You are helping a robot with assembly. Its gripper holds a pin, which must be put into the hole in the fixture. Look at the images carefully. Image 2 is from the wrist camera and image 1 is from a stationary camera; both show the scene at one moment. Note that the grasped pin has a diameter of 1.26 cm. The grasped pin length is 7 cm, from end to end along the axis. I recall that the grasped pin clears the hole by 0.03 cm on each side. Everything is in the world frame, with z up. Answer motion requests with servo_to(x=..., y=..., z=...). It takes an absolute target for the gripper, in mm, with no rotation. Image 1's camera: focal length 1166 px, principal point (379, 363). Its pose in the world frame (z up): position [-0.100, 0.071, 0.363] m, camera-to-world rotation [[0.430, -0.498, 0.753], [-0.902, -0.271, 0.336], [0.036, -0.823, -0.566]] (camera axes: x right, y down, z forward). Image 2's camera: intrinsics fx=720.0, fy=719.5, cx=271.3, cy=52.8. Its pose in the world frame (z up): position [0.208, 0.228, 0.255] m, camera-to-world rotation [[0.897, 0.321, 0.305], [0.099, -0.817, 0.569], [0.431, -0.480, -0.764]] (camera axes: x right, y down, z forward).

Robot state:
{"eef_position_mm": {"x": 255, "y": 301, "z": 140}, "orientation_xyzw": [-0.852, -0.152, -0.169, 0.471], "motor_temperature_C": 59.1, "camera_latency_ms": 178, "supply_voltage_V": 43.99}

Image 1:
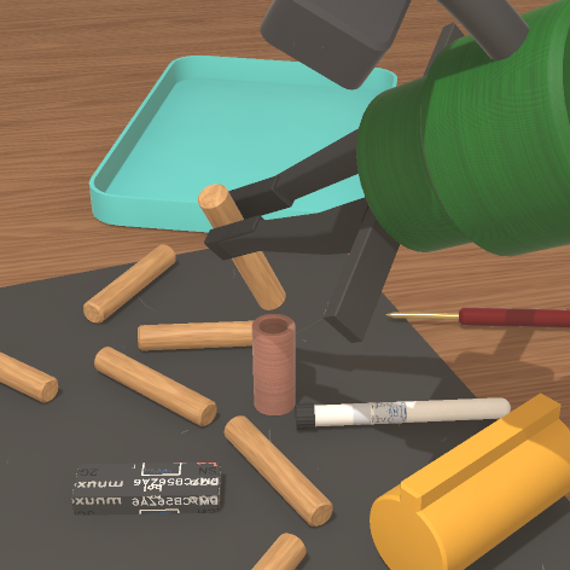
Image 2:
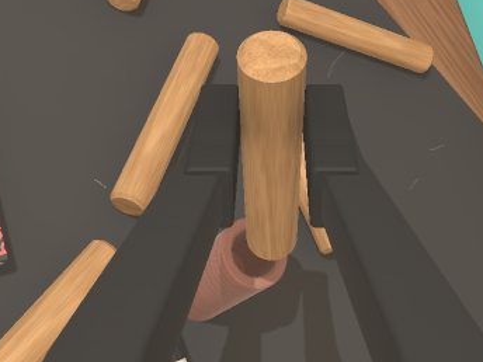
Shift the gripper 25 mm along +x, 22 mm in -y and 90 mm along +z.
servo_to(x=280, y=279, z=230)
